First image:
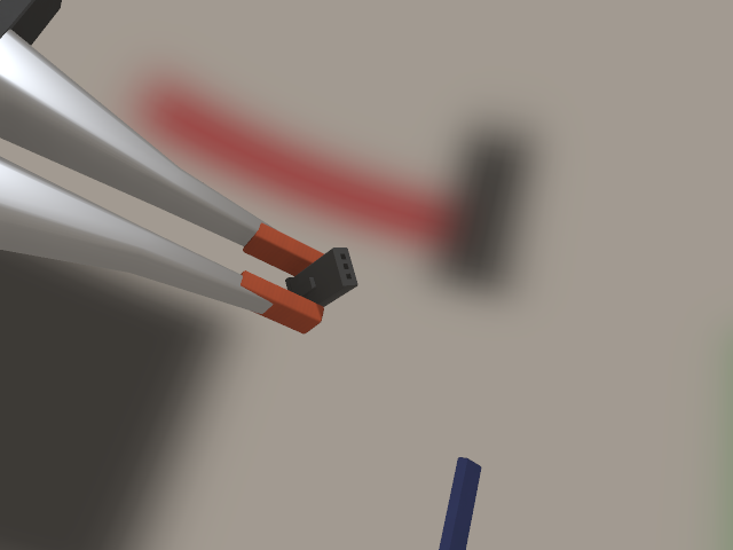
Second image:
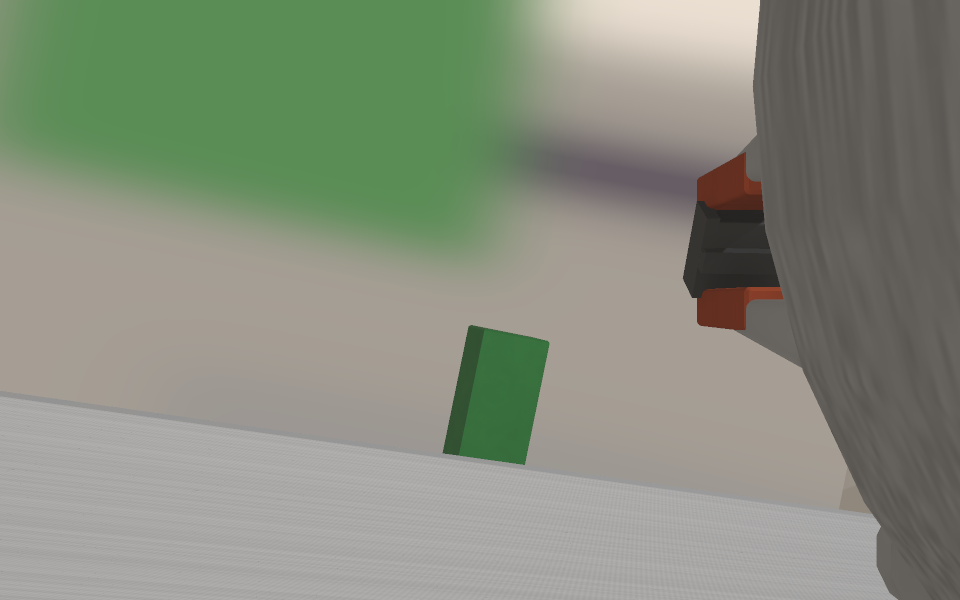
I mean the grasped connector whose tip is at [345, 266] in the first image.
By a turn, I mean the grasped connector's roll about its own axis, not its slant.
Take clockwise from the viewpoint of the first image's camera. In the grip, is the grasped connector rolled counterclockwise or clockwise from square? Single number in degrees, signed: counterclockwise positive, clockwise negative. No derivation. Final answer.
31
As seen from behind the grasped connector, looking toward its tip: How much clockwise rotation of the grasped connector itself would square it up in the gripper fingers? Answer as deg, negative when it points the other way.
-31
